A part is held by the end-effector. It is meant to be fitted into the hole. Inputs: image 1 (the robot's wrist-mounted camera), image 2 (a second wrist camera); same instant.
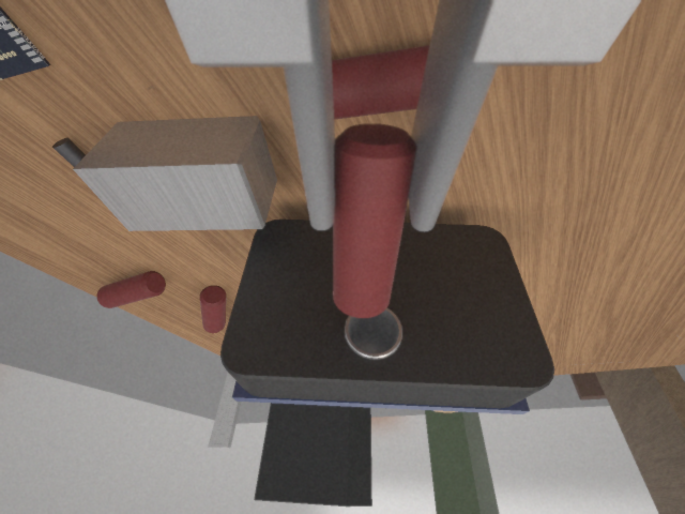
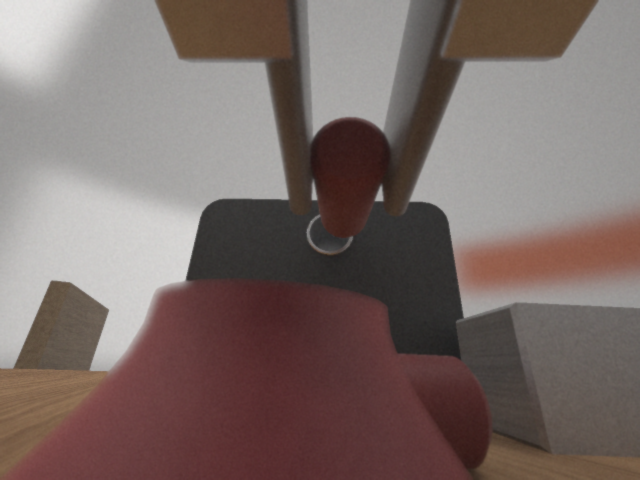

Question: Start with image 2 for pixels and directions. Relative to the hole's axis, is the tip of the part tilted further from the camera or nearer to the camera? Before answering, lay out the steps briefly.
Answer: Tip at [343, 216]
50 mm back along its center line: [349, 155]
If it were straight, that would be at [353, 115]
The difference has a component of 35.6 px nearer to the camera
At about 3.3 px/mm, that's 35.6 / 3.3 = 10.8 mm
Its tail end leans asin(10.8 / 50) = 12° that way, so its tip points further from the camera
So: Further
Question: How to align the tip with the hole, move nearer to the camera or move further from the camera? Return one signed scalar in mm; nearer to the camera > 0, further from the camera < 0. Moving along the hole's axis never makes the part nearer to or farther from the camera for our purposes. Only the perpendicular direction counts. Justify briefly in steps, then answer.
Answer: Image 2: tip at [343, 216], hole at [329, 232]
Image 1: tip at [360, 299], hole at [373, 328]
Let g be the gap along the axis, d the offset away from image 2's camera, and s the offset to the right in image 2
s ≈ 5.6 mm
In image 2 it looks 6.3 mm out along the axis: 0.43 g + 0.9 d - 0.04 s = 6.3
In image 1 it looks 8.2 mm out along the axis: 0.43 g - 0.89 d - 0.14 s = 8.2
Solving: g = 18.0 mm, d = -1.4 mm
So: -1.4
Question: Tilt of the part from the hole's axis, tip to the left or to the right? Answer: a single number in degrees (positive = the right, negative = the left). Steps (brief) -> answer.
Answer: Tip at [343, 216]
50 mm back along its center line: [349, 155]
If it were straight, that would be at [353, 115]
The difference has a component of 2.5 px to the left
At about 4.32 px/mm, that's 2.5 / 4.32 = 0.6 mm
Its tail end leans asin(0.6 / 50) = 1° that way, so its tip points to the right
So: 1
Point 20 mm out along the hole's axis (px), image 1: [378, 301]
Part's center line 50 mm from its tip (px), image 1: [375, 147]
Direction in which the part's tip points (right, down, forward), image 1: [-0.02, 0.77, 0.64]
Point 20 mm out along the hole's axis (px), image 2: [330, 210]
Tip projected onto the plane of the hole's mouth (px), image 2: [342, 235]
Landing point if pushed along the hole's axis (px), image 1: [358, 324]
